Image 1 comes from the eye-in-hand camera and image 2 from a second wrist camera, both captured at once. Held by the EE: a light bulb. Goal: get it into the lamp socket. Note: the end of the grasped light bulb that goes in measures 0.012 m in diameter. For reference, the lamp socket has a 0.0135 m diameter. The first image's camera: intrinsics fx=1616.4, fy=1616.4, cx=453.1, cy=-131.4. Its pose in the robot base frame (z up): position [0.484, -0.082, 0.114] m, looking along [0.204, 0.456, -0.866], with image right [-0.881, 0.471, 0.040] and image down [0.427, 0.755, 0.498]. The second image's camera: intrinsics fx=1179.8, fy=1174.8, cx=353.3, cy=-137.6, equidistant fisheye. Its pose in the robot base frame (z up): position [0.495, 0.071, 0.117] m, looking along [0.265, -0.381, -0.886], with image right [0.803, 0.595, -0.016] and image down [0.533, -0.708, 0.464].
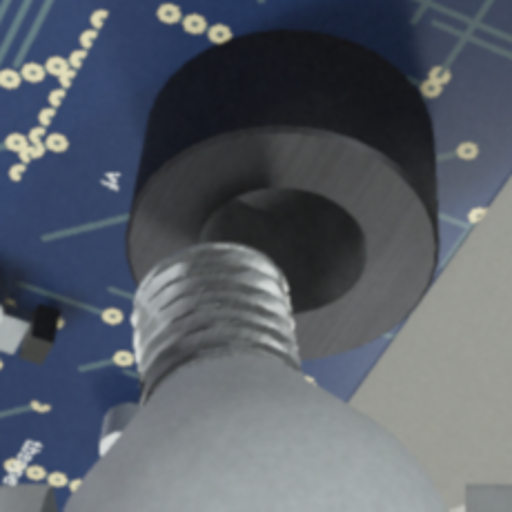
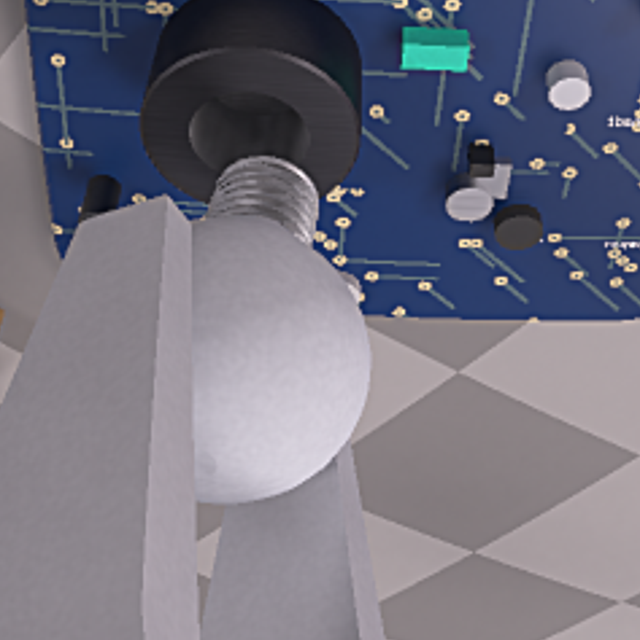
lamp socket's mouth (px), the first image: [283, 252]
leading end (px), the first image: [209, 296]
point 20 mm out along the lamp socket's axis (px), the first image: [268, 456]
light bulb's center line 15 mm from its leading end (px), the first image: [231, 450]
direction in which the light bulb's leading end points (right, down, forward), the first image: [-0.23, -0.49, 0.84]
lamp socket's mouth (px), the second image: [249, 137]
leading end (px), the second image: [267, 198]
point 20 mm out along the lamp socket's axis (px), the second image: [232, 267]
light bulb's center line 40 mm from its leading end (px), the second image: [196, 454]
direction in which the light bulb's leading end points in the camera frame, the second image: [0.09, -0.30, 0.95]
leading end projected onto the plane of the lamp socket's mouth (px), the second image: [270, 170]
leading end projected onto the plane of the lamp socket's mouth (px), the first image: [214, 253]

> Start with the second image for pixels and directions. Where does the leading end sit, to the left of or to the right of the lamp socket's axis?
right

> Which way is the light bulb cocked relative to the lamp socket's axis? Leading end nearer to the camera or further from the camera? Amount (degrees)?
further, 9 degrees

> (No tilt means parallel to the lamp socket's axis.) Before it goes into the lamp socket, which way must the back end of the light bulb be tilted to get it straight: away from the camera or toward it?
The back end must be tilted 9° away from the camera.

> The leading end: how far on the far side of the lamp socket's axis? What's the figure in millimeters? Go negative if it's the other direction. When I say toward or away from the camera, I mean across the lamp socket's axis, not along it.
4.6

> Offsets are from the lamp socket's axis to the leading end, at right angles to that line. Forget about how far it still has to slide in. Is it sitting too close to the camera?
No

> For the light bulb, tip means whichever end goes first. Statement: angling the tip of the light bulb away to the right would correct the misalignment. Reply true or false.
false

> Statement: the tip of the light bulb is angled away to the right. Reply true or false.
true

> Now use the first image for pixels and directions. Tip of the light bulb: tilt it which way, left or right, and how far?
11° to the right

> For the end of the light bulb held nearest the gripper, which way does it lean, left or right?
right
